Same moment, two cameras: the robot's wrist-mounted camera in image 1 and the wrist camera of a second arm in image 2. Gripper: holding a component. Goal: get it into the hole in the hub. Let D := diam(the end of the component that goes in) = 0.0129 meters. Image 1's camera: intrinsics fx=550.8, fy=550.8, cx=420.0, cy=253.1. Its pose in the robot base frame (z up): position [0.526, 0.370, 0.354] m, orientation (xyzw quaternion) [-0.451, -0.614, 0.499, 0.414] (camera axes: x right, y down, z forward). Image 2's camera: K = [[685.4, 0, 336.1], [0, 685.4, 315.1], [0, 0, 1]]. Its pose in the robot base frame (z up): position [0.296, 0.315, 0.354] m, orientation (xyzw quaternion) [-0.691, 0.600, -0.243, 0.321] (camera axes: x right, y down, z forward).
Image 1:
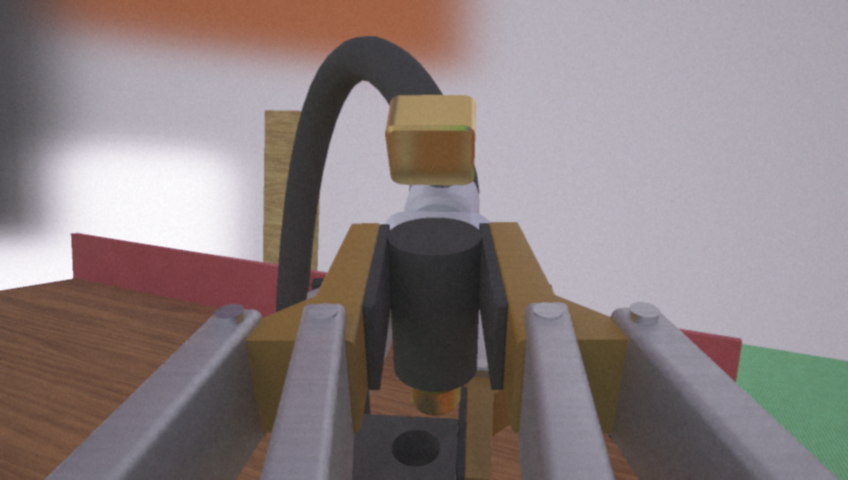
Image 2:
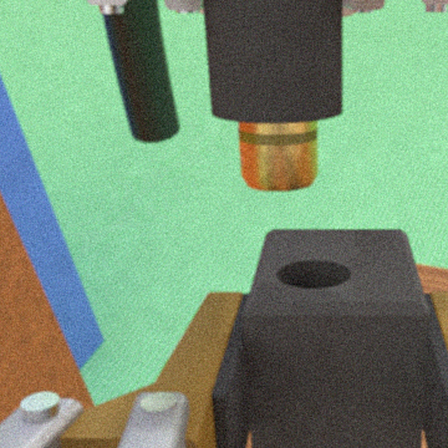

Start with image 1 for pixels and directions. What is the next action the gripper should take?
Shift the component 5 mm to the left. Then push it straight in.
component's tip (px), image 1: (435, 400)
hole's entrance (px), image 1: (415, 447)
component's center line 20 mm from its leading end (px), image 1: (435, 336)
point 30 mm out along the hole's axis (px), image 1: (413, 357)
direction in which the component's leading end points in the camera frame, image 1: [0.02, 0.90, 0.43]
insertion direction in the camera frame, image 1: [0.02, 0.90, 0.43]
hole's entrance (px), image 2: (313, 273)
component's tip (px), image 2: (280, 182)
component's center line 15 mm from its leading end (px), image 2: (276, 89)
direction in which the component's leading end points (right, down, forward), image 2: [0.00, 0.90, 0.43]
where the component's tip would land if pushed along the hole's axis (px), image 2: (283, 273)
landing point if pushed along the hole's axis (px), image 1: (435, 448)
